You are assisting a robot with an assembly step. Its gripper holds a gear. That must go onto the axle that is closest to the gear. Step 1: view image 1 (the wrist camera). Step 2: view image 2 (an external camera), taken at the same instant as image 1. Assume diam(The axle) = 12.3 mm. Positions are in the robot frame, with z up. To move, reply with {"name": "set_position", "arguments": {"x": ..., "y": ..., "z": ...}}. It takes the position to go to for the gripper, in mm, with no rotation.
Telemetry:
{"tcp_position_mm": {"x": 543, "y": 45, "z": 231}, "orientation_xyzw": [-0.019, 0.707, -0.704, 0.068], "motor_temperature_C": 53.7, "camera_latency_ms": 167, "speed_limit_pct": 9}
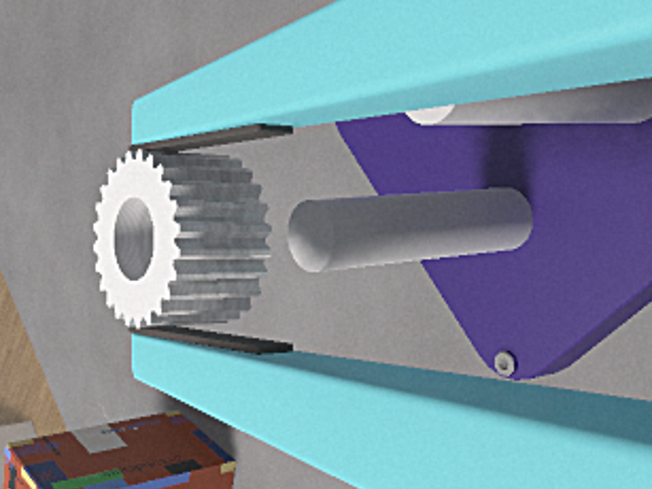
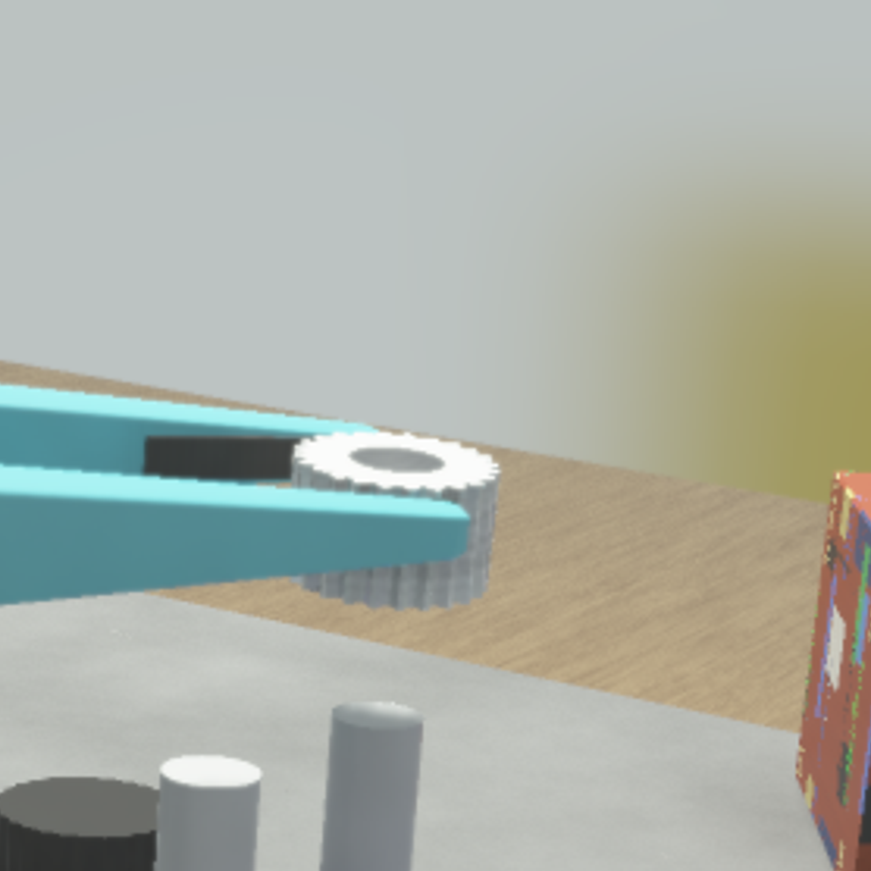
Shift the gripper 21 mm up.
{"name": "set_position", "arguments": {"x": 543, "y": 45, "z": 252}}
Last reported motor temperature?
53.7 C
